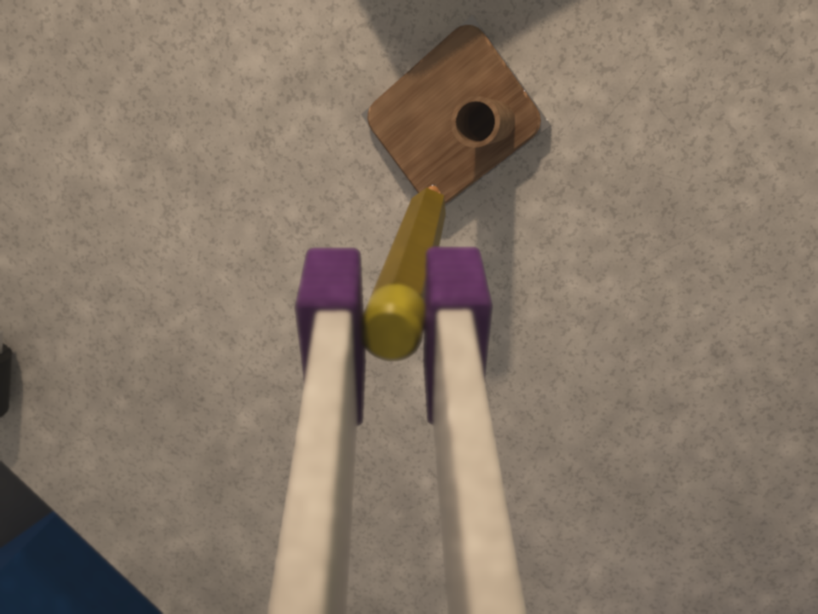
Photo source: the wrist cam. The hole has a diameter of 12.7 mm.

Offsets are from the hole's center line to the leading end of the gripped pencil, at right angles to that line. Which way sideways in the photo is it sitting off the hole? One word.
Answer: left
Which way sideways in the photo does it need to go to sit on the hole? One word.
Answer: right
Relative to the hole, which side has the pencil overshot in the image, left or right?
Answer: Left
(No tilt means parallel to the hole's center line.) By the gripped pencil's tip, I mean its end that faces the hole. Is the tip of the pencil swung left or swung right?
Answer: It's swung left.
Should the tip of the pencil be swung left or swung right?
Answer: It should be swung right.
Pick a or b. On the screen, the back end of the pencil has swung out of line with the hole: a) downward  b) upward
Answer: a
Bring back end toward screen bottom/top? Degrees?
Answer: Toward screen top, 7.5°
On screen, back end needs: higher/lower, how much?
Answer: Higher, 7.5°
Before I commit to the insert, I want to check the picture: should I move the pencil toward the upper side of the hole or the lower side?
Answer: Move it toward the upper side in the picture.
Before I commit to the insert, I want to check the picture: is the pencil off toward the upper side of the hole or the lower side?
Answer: It's off toward the lower side in the picture.
